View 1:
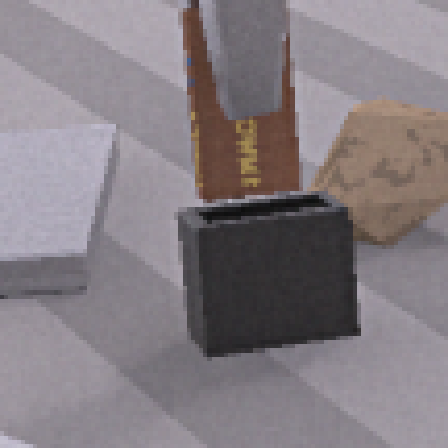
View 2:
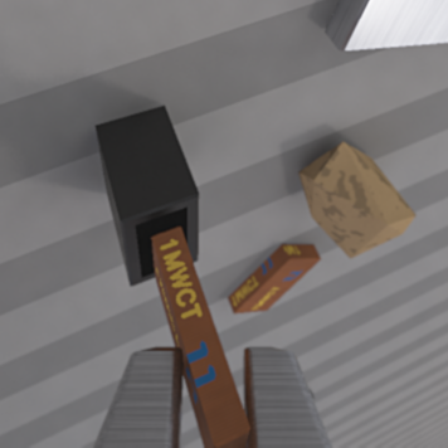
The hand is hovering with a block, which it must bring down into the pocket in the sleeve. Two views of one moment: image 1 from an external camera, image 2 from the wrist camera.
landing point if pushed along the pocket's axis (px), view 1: (250, 210)

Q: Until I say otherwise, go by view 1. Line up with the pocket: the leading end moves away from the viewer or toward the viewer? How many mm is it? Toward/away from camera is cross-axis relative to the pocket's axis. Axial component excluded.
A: 0 mm
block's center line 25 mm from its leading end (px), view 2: (224, 434)
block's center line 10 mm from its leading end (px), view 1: (243, 125)
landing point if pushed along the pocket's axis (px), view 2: (162, 238)
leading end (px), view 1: (249, 193)
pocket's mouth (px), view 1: (262, 208)

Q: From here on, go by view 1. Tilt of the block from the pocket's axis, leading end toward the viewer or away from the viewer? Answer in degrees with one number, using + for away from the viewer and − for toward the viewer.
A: 0
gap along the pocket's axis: 2 mm
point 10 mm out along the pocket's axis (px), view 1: (257, 140)
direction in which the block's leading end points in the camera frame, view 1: [0.07, 0.96, 0.29]
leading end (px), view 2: (167, 252)
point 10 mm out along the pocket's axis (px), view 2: (182, 304)
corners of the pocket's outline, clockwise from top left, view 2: (135, 225), (187, 206), (187, 260), (141, 278)
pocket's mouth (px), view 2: (163, 244)
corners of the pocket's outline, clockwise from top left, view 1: (194, 210), (316, 193), (331, 206), (207, 223)
